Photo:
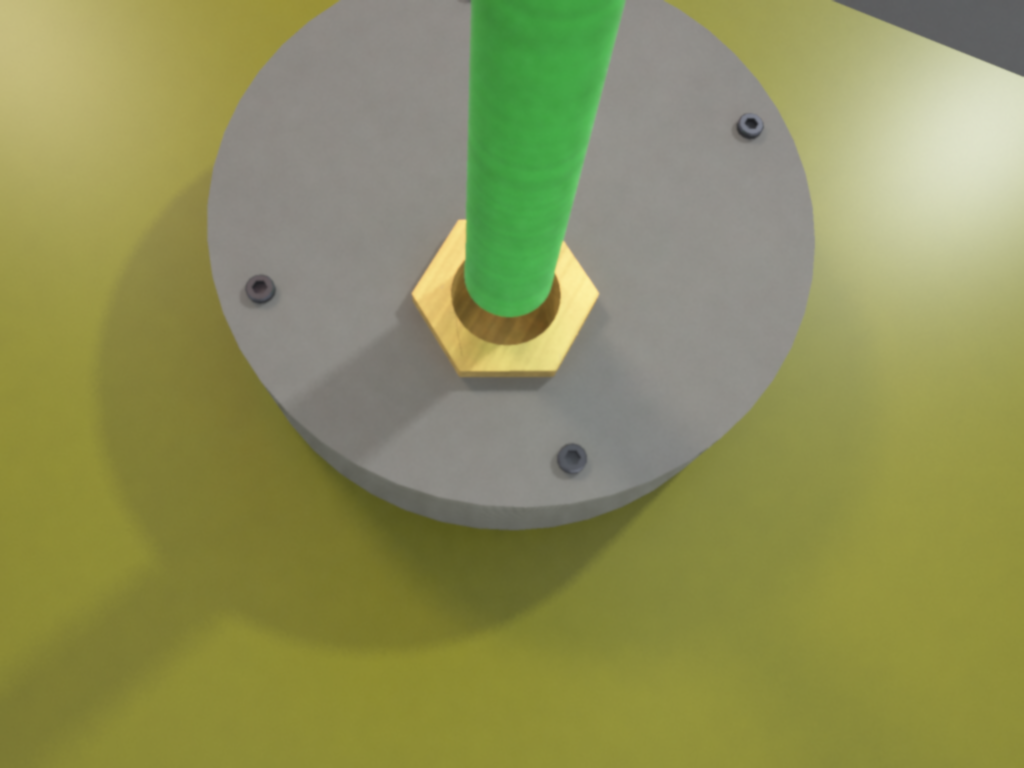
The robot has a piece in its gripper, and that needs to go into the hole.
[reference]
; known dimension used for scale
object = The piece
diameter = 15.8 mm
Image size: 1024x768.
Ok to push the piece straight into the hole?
Yes. It's lined up and straight, so slide it straight in.
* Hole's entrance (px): (506,293)
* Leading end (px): (508,275)
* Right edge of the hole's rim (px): (560,301)
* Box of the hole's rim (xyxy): [451, 243, 560, 345]
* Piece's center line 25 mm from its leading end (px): (518,208)
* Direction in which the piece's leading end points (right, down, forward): [-0.06, 0.29, 0.95]
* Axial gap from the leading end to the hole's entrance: 5 mm
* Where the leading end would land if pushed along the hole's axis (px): (507,286)
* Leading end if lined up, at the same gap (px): (507,283)
